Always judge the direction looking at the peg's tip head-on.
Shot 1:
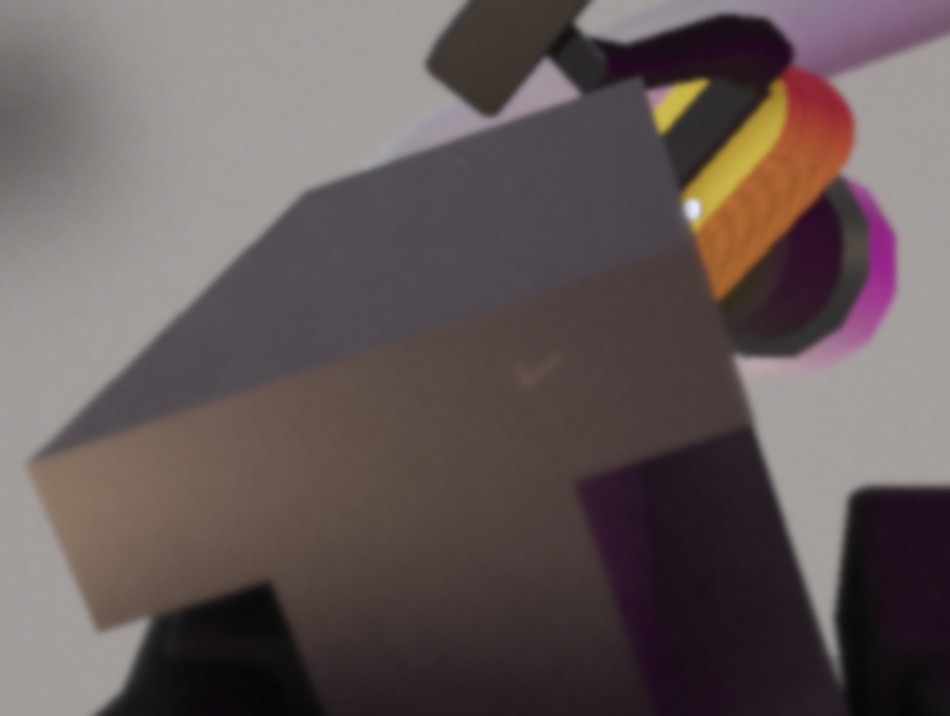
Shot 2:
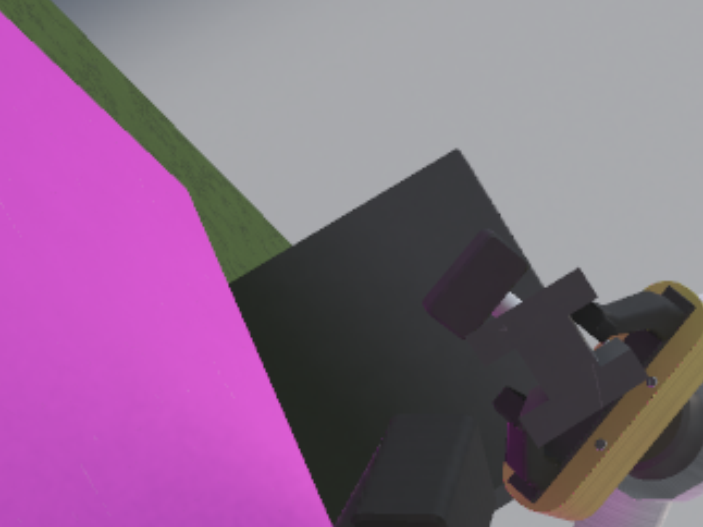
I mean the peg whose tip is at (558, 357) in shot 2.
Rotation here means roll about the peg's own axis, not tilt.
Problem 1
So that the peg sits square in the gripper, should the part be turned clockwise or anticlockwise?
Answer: Anticlockwise
